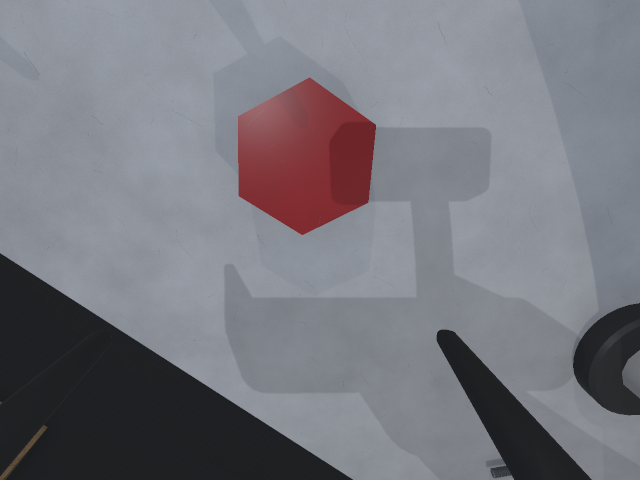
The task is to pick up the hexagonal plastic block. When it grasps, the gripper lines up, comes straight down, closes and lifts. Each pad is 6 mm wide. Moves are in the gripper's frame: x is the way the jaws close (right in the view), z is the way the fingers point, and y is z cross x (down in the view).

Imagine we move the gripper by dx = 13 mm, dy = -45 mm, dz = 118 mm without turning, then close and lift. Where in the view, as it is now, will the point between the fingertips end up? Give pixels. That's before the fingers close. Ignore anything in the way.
(312, 164)

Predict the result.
It's held firmly, and lifts cleanly.
